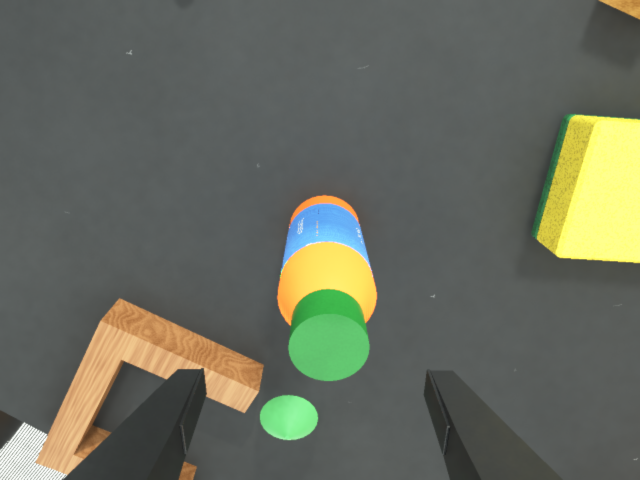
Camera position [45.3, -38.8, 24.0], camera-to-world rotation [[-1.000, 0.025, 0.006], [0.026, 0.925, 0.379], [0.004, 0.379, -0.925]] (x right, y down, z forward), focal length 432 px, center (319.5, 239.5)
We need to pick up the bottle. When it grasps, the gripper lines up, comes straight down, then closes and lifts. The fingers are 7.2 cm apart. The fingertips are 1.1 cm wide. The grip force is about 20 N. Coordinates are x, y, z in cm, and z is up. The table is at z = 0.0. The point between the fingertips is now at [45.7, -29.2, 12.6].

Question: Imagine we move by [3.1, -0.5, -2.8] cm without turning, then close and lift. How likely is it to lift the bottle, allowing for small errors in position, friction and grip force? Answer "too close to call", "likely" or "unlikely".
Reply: unlikely

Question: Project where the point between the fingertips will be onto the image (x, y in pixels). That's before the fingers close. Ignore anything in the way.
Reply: [233, 322]
